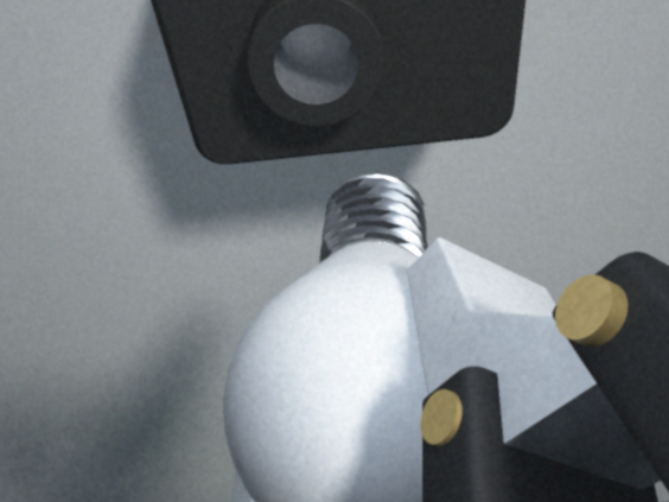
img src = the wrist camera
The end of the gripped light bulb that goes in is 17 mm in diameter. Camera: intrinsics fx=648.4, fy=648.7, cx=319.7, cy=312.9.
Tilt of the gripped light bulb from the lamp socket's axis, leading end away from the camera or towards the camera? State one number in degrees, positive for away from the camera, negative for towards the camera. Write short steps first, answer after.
If it were straight, the gripped light bulb would be seen about 39° from end-on
It's seen about 39° from end-on
Its rear end leans 39 - 39 = 0°
Answer: 0
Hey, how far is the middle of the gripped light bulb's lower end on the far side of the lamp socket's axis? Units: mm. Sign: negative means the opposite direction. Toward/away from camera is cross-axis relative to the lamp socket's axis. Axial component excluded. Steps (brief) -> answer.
Leading end at (374, 212), lamp socket at (315, 66)
Gap along the axis ≈ 43.1 mm
Pushed straight in, it lands at (362, 83)
Its miss has a component of 20.3 px away from the camera
Scale that way ≈ 4.49 px/mm
Offset = 20.3 / 4.49 = 4.5 mm
Answer: 4.5
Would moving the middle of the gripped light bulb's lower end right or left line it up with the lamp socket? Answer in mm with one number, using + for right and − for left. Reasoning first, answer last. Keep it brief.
Leading end at (374, 212), lamp socket at (315, 66)
Gap along the axis ≈ 43.1 mm
Pushed straight in, it lands at (362, 83)
Its miss has a component of 45.5 px right
Scale that way ≈ 4.76 px/mm
Offset = 45.5 / 4.76 = 9.6 mm
Answer: -9.6
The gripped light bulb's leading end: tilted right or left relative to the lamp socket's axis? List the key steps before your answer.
Leading end at (374, 212)
50 mm back along its center line: (368, 486)
If it were straight, that would be at (400, 485)
The difference has a component of 32.2 px left
At about 8.63 px/mm, that's 32.2 / 8.63 = 3.7 mm
Its rear end leans asin(3.7 / 50) = 4° that way, so its leading end points right
Answer: right
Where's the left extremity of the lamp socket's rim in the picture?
(274, 68)
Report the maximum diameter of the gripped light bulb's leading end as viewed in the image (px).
92
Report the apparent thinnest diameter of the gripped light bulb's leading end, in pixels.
72
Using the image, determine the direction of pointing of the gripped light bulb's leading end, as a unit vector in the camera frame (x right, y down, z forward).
[0.07, -0.74, 0.66]
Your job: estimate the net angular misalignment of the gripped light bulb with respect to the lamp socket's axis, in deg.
4
